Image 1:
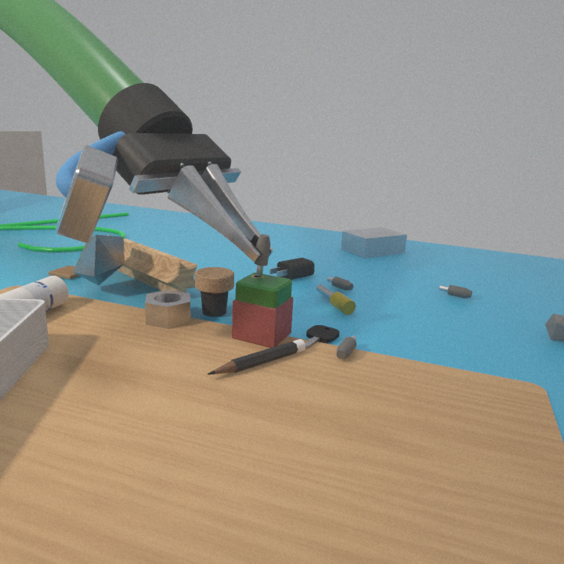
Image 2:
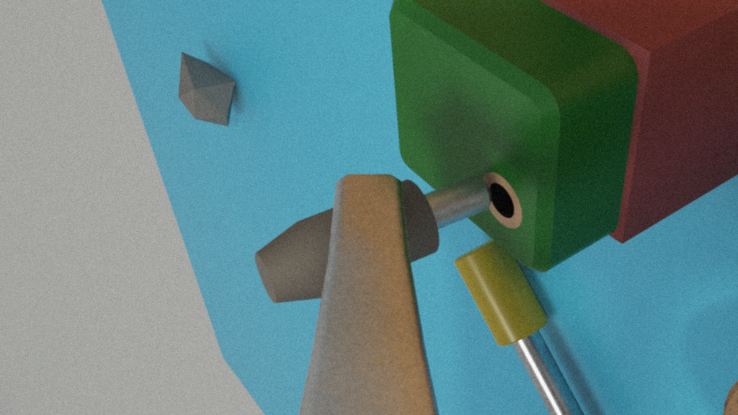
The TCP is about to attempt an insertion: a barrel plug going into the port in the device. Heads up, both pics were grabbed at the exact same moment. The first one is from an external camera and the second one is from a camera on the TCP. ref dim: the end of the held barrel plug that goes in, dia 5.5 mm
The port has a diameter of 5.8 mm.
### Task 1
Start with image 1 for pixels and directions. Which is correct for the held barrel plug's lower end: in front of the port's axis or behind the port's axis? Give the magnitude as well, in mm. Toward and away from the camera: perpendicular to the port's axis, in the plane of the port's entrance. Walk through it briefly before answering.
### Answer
Image 1: tip at (259, 275), port at (256, 276)
Image 2: tip at (484, 190), port at (501, 200)
Let g be the gap along the axis, d the offset away from image 1's camera, and s the offset to the right in image 1
s ≈ 1.7 mm
In image 1 it looks 0.6 mm out along the axis: 0.95 g + 0.3 d = 0.6
In image 2 it looks -2.5 mm across the axis (down is positive): 0.92 d - 0.39 s = -2.5
Solving: g = 1.3 mm, d = -2.0 mm
Answer: 2.0 mm in front

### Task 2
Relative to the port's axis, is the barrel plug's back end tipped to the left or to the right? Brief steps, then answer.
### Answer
Tip at (259, 275)
30 mm back along its center line: (263, 241)
If it were straight, that would be at (260, 240)
The difference has a component of 3.6 px to the right
At about 1.23 px/mm, that's 3.6 / 1.23 = 2.9 mm
Its back end leans asin(2.9 / 30) = 6° that way, so its tip points to the left
Answer: right

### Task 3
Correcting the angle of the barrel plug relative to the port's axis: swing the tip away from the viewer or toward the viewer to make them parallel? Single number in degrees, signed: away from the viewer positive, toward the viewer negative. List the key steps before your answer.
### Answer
If it were straight, the barrel plug would be seen about 73° from end-on
It's seen about 69° from end-on
Its back end leans 73 - 69 = 4° toward the viewer, so its tip points away from the viewer
Answer: -4
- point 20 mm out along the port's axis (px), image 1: (257, 253)
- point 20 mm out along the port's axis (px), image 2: (390, 260)
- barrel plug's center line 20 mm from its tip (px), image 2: (363, 238)
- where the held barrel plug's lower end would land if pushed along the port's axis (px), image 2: (491, 186)
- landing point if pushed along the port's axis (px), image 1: (258, 277)
